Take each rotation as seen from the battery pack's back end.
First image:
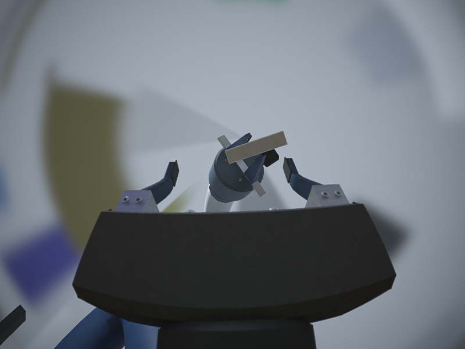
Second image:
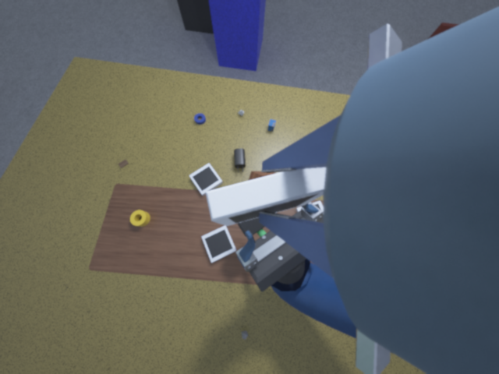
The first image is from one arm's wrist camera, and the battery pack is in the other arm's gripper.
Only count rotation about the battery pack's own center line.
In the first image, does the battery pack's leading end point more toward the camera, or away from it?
toward
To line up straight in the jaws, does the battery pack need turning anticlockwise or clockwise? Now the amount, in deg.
clockwise, 18°
